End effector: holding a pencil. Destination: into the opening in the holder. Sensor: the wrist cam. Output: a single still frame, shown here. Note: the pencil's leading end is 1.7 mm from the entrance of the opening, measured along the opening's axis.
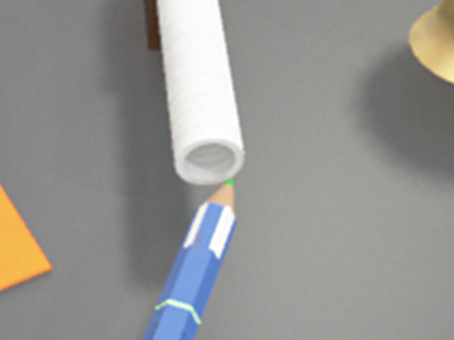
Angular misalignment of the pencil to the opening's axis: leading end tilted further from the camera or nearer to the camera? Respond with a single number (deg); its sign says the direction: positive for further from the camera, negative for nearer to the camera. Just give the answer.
7

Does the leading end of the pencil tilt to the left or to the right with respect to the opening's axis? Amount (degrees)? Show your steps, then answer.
Leading end at [230, 179]
30 mm back along its center line: [186, 292]
If it were straight, that would be at [250, 304]
The difference has a component of 61.1 px to the left
At about 5.67 px/mm, that's 61.1 / 5.67 = 10.8 mm
Its back end leans asin(10.8 / 30) = 21° that way, so its leading end points to the right
Final answer: right, 21°

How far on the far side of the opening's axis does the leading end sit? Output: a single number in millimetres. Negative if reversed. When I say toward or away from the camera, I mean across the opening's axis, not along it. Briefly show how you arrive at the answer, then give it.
Leading end at [230, 179], opening at [209, 161]
Gap along the axis ≈ 1.7 mm
Pushed straight in, it lands at [229, 172]
Its miss has a component of 14.4 px further from the camera
Scale that way ≈ 3.42 px/mm
Offset = 14.4 / 3.42 = 4.2 mm
Final answer: 4.2

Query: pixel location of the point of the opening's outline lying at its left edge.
[183, 166]

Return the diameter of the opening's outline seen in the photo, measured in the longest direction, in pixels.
53 px

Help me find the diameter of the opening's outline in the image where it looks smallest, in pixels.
36 px

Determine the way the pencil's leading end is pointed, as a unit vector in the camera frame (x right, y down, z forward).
[0.38, -0.76, 0.53]

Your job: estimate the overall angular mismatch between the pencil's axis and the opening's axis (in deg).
22°
